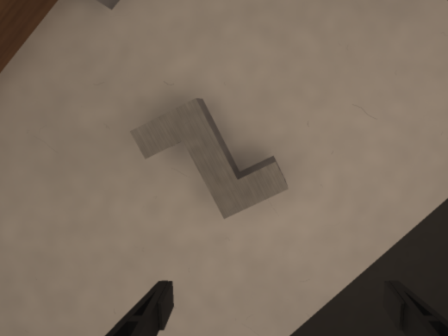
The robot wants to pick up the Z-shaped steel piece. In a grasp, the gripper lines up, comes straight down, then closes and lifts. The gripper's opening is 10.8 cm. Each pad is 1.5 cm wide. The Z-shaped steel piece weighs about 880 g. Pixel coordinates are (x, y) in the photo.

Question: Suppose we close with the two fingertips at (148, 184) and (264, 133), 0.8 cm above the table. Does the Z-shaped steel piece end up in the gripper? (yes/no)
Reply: yes
